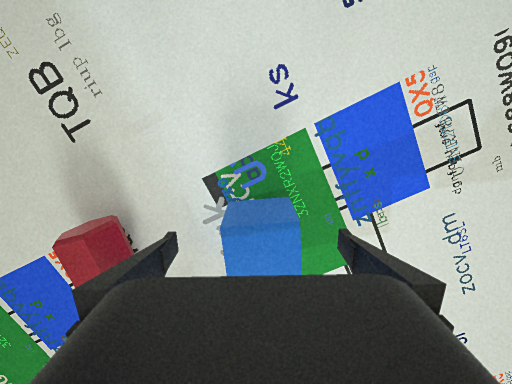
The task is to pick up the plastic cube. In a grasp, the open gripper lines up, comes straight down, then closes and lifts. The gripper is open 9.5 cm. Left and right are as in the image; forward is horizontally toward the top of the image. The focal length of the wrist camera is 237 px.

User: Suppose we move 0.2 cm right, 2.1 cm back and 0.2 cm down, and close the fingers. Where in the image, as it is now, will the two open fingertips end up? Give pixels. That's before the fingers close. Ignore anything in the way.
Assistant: [185, 269] and [337, 267]

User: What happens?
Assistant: The fingers miss it, and close on air.

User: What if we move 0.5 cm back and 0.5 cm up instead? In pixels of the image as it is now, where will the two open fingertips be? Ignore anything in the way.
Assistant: [176, 252] and [339, 249]

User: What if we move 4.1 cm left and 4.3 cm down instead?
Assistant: [142, 214] and [265, 212]

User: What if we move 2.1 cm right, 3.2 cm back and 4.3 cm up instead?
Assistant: [200, 351] and [408, 347]

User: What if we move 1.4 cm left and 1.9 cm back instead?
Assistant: [158, 269] and [312, 267]
